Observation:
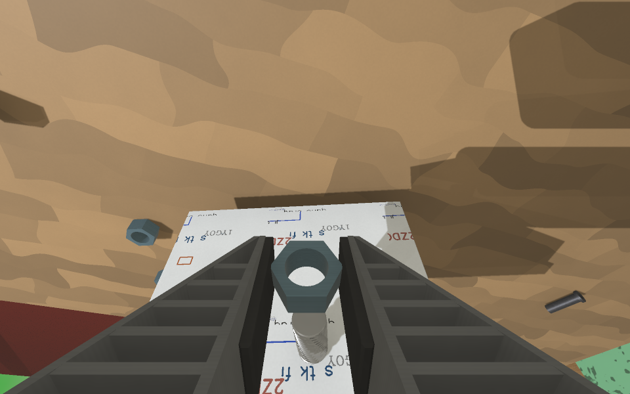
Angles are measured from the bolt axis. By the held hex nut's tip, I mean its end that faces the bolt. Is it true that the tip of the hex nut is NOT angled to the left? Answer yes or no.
no
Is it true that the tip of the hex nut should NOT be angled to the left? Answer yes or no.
yes
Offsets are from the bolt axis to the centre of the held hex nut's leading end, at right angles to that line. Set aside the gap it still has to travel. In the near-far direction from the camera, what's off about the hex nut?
It's too far from the camera.
